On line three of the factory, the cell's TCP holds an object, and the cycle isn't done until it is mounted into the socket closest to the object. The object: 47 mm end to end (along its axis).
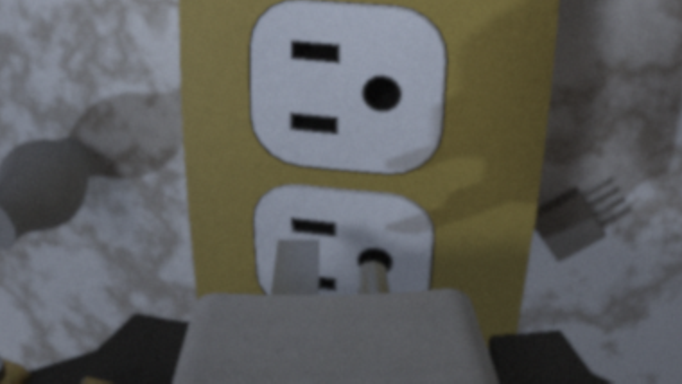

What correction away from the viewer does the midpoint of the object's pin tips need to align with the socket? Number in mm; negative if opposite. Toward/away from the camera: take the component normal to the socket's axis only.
+6.2
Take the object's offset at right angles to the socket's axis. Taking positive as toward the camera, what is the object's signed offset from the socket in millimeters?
+6.2 mm
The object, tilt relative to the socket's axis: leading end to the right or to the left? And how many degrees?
9° left
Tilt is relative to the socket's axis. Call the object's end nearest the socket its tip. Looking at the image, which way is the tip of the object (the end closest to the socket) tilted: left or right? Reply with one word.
left
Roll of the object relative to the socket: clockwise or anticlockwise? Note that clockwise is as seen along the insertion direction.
anticlockwise
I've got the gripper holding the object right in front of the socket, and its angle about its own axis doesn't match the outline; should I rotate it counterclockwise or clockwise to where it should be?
Rotate it 3° clockwise.
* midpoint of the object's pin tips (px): [334, 273]
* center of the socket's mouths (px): [342, 258]
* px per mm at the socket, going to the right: 5.6
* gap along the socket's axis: 13.2 mm
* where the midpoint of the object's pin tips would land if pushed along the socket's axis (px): [345, 231]
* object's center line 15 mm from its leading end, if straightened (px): [319, 332]
